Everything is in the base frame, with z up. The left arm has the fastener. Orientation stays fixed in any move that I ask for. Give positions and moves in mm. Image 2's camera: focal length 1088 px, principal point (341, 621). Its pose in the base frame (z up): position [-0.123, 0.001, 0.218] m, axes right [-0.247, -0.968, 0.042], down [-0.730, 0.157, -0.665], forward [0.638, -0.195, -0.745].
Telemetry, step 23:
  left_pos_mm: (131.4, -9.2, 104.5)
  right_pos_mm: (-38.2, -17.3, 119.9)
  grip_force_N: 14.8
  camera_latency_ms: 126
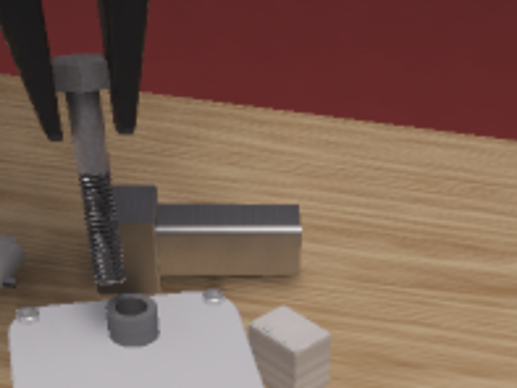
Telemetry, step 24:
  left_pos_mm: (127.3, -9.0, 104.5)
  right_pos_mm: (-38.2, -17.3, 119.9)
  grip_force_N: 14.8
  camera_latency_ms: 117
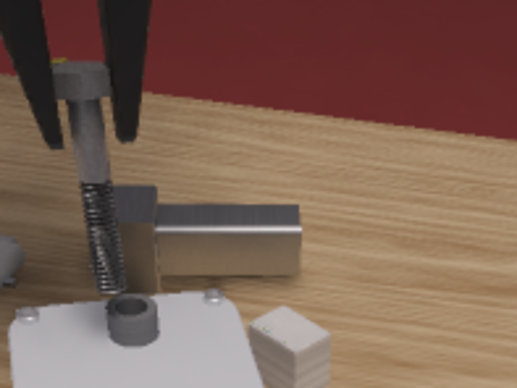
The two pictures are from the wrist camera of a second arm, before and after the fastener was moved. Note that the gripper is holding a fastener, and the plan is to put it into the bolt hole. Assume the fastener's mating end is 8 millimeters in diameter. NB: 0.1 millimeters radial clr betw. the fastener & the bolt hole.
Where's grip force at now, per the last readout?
14.8 N

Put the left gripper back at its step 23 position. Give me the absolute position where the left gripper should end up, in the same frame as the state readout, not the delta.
(131.4, -9.2, 104.5)

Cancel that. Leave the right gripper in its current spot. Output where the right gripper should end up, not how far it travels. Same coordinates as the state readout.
(-38.2, -17.3, 119.9)
